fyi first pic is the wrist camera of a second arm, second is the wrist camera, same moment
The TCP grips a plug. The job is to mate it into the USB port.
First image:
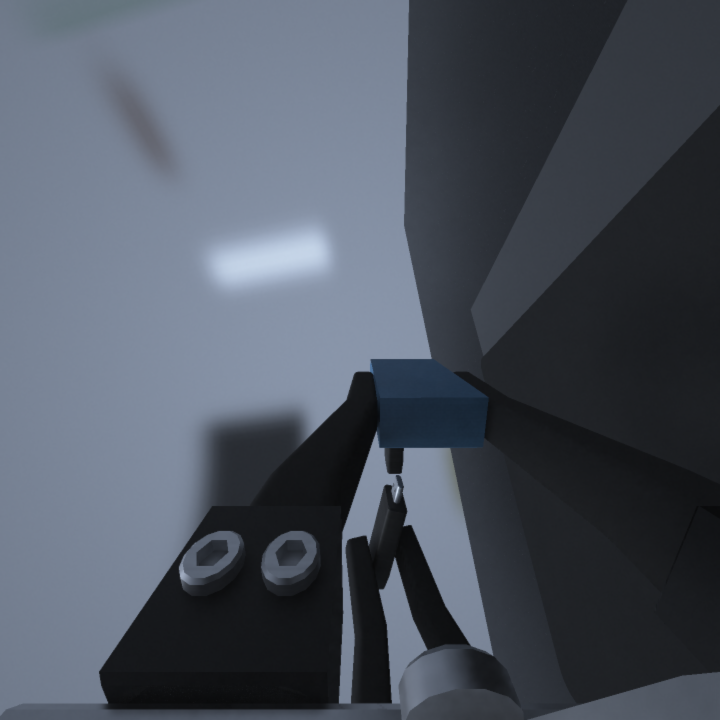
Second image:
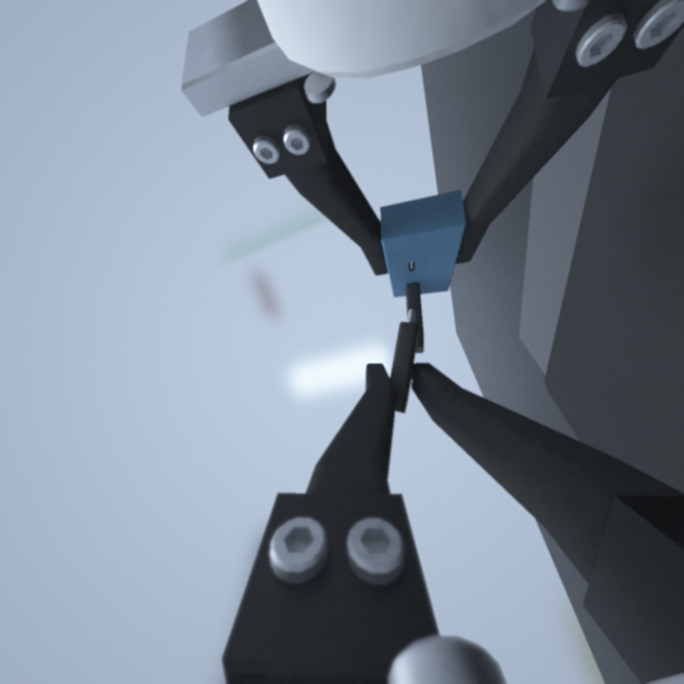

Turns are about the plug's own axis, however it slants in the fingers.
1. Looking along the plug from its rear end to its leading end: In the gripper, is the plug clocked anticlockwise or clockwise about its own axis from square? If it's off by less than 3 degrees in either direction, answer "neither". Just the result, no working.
anticlockwise

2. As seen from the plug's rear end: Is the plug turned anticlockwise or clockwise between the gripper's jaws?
anticlockwise

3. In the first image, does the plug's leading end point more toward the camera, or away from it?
toward

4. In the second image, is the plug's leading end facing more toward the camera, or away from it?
away
